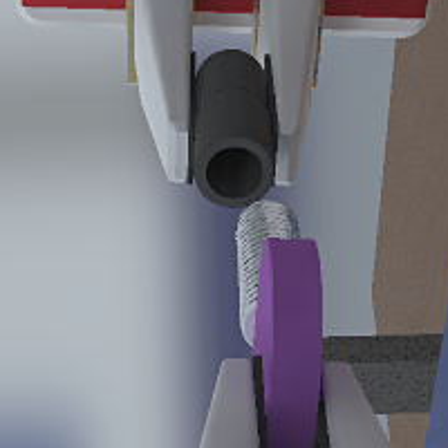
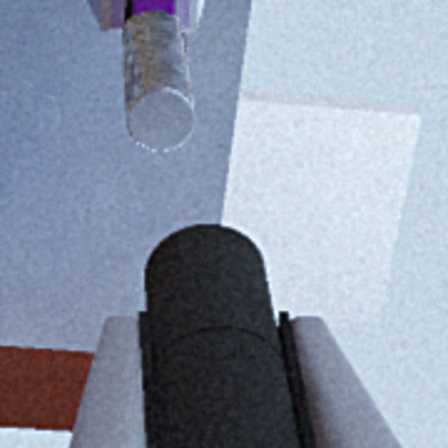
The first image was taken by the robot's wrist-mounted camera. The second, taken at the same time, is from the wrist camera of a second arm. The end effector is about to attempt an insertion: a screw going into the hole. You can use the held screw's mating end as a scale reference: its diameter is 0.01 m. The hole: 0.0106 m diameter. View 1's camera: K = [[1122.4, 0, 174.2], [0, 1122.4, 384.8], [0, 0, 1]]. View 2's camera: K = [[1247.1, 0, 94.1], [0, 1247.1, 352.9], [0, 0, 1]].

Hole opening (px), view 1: (234, 173)
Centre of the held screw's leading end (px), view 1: (267, 226)
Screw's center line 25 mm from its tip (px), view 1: (274, 314)
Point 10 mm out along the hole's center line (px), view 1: (235, 199)
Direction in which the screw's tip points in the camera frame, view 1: [0.02, -0.62, 0.79]
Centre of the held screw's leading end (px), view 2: (161, 121)
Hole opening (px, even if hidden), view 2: (204, 273)
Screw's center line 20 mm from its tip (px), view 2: (155, 58)
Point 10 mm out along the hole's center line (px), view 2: (199, 229)
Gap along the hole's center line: 29 mm
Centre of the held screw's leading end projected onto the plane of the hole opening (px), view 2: (171, 234)
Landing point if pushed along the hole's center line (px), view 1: (260, 145)
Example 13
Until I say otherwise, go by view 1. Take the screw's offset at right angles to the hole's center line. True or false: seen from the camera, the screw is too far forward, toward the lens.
True
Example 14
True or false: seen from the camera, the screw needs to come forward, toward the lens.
False
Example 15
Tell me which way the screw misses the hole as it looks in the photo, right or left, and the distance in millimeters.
Right, 5 millimeters
